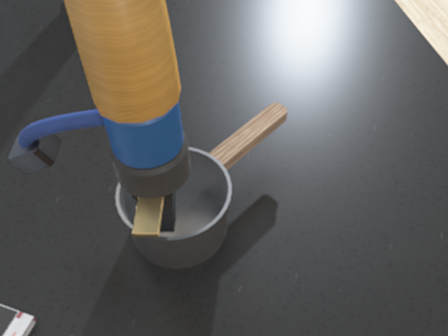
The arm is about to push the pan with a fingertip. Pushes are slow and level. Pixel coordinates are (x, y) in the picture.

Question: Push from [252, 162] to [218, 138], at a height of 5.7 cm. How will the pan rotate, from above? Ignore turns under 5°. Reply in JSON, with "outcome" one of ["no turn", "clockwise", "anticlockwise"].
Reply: {"outcome": "anticlockwise"}
